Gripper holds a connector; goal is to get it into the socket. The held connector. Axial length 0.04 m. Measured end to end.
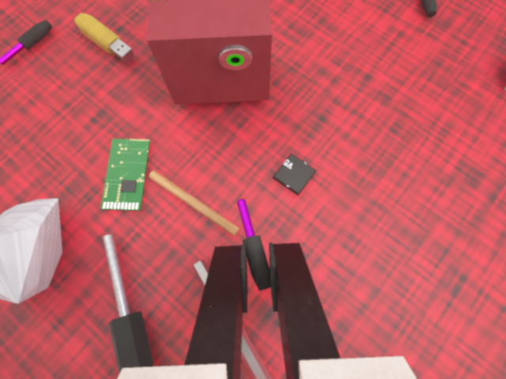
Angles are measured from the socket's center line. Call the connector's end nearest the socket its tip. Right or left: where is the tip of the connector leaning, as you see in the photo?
left
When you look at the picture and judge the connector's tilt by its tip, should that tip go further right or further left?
The tip should go further right.
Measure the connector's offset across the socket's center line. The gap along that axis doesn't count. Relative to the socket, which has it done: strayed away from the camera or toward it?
away
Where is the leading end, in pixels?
[240, 199]
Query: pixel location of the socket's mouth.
[235, 60]
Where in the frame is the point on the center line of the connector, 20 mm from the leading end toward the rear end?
[252, 242]
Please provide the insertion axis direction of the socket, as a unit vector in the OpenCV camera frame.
[-0.04, -0.95, 0.30]
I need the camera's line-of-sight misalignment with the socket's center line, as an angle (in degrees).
52.0°
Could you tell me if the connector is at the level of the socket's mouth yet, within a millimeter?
no
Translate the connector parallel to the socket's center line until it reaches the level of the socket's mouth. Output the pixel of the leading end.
[236, 73]
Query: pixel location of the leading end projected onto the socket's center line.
[239, 193]
